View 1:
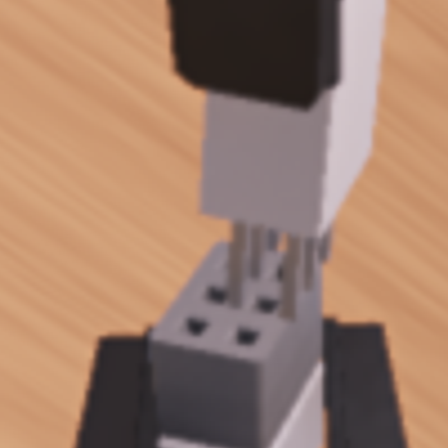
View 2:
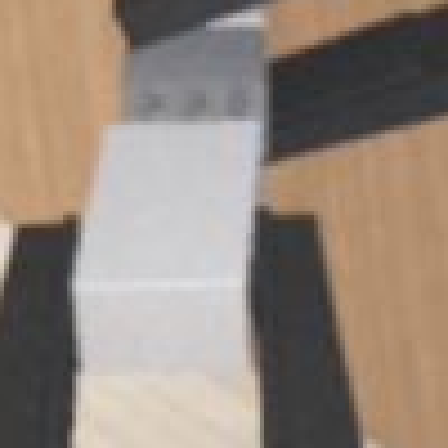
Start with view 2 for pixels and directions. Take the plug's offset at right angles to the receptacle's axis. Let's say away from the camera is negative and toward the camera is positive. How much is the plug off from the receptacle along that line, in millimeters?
+4.2 mm
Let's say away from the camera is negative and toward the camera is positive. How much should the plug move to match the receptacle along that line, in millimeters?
-4.2 mm
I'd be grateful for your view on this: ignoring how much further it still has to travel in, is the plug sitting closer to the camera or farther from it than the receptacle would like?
closer
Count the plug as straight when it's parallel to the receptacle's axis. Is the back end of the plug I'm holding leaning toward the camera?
Yes.
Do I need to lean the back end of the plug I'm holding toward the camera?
No.
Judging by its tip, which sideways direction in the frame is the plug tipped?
Right
